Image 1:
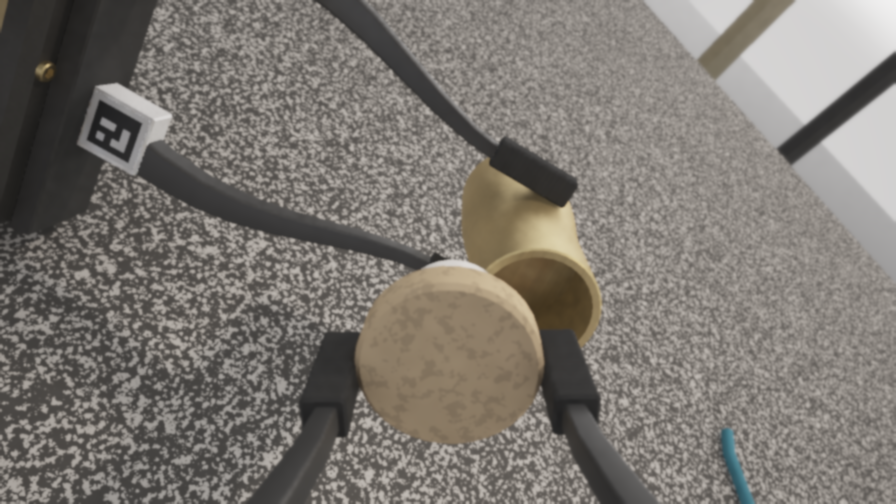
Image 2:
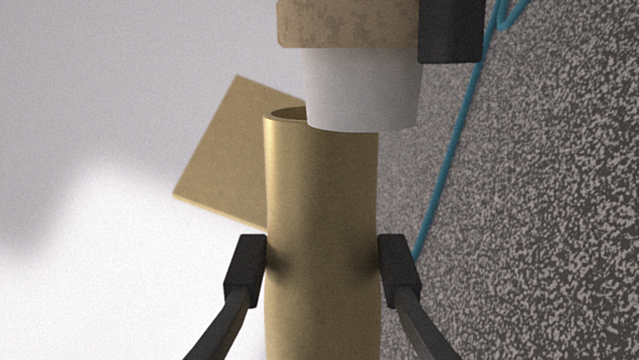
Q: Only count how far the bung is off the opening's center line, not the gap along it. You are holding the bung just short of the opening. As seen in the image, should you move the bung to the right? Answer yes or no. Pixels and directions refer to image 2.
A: No
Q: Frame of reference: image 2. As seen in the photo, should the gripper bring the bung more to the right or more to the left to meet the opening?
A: It should bring it more to the left.
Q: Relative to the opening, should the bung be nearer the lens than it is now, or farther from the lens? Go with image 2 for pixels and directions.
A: Farther
